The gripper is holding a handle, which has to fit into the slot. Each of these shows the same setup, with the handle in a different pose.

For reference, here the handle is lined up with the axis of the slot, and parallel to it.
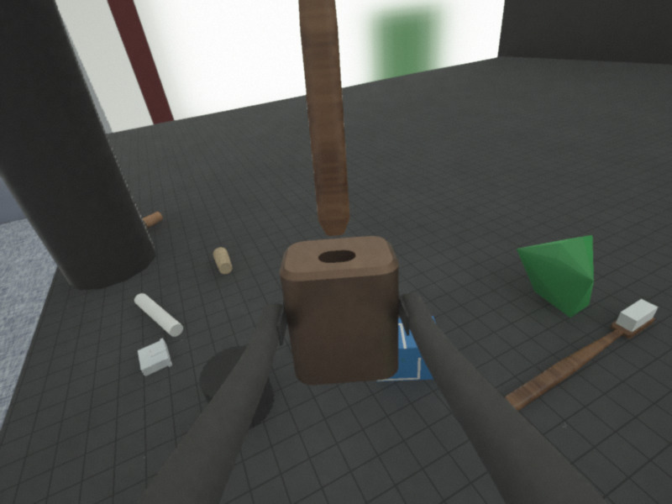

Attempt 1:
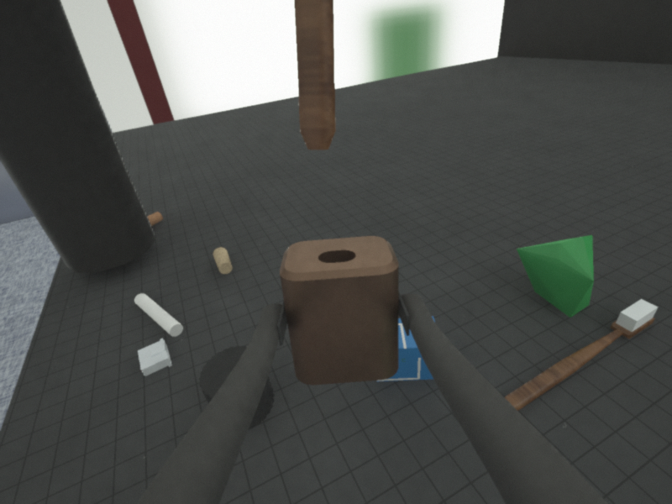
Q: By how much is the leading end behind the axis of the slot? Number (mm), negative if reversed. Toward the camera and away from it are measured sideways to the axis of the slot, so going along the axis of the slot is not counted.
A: -2.7
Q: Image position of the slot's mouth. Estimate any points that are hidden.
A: x=336, y=256
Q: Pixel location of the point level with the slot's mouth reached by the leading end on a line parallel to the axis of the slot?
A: x=328, y=261

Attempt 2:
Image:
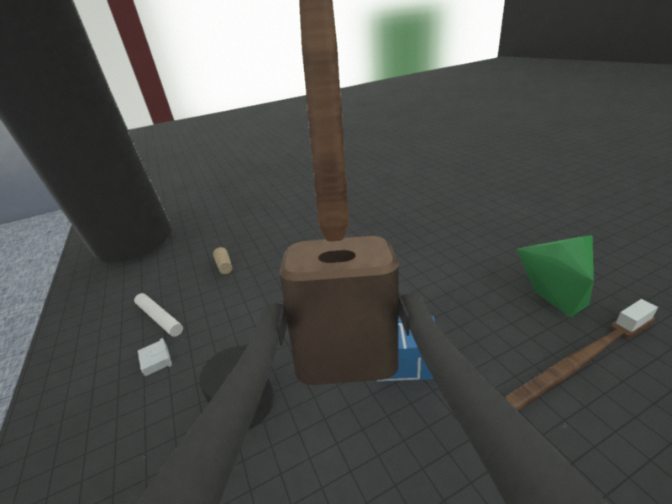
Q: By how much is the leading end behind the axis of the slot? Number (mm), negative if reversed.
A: 3.7
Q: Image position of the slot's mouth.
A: x=336, y=256
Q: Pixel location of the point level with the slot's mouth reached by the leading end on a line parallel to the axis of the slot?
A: x=335, y=250

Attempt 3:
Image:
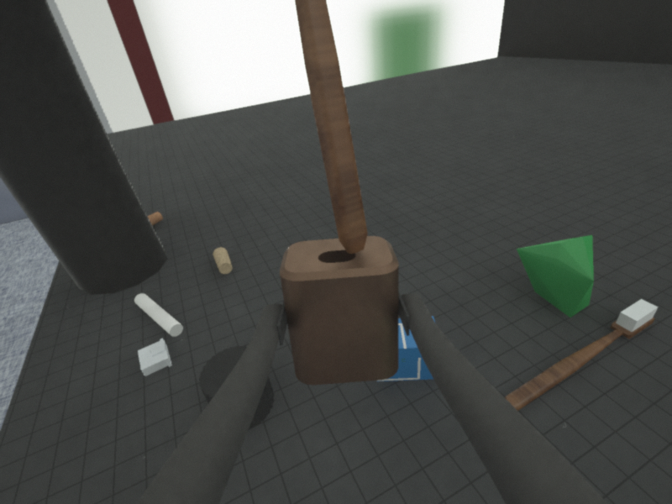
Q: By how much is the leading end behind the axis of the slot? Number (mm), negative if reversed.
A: 1.6
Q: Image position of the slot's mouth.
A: x=336, y=256
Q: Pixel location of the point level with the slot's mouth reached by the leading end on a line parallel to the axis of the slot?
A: x=355, y=252

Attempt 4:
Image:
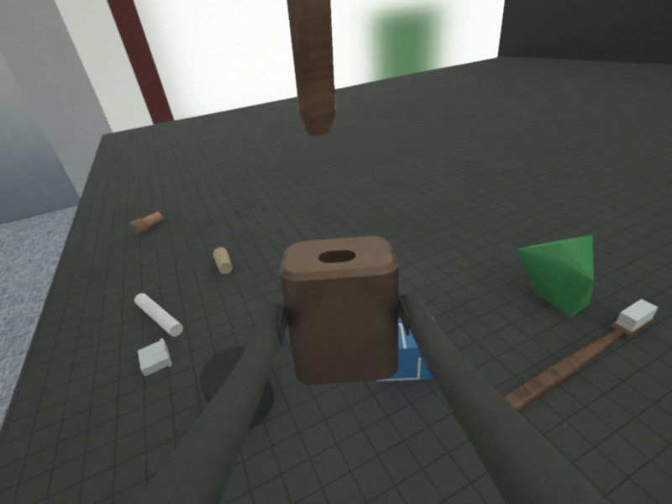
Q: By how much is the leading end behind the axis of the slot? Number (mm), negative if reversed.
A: -5.0
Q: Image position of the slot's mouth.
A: x=336, y=256
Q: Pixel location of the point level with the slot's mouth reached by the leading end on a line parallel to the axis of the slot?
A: x=330, y=264

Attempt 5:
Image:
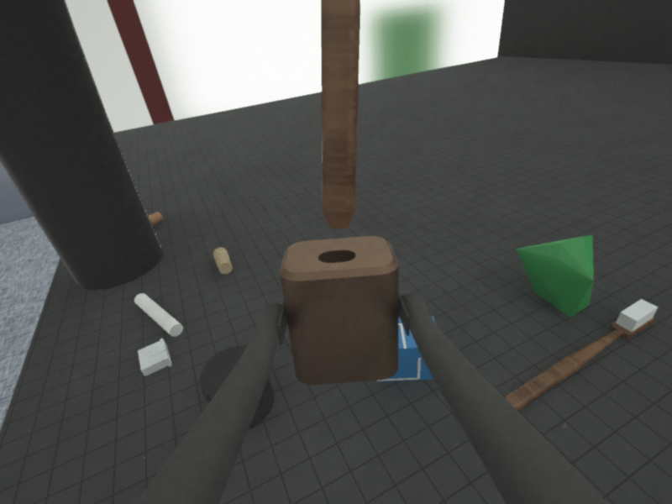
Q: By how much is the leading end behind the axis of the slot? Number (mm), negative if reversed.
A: -2.1
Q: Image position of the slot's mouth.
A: x=336, y=256
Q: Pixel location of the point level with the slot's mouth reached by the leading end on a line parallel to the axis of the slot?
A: x=341, y=259

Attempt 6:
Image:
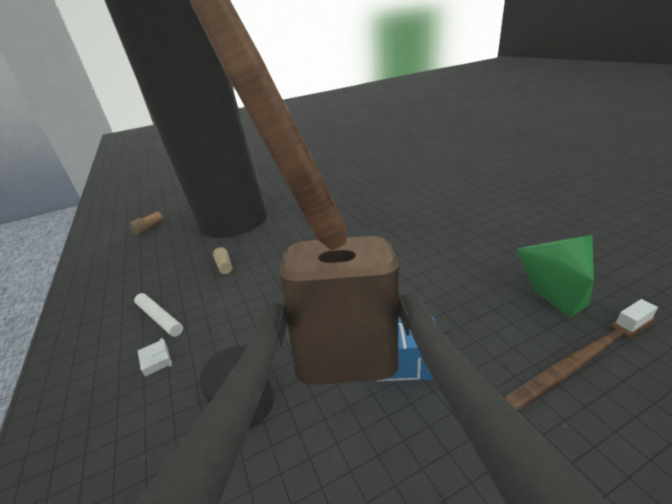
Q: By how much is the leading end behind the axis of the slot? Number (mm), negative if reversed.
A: -1.3
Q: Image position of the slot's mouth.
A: x=336, y=256
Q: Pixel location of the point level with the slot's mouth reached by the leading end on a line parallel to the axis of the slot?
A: x=338, y=258

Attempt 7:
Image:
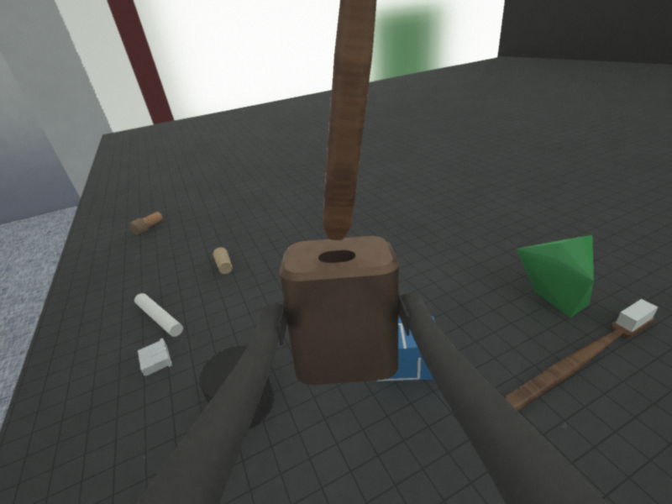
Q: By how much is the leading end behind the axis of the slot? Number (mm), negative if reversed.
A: 7.6
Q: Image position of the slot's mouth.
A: x=336, y=256
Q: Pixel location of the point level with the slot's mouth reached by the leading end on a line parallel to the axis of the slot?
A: x=336, y=245
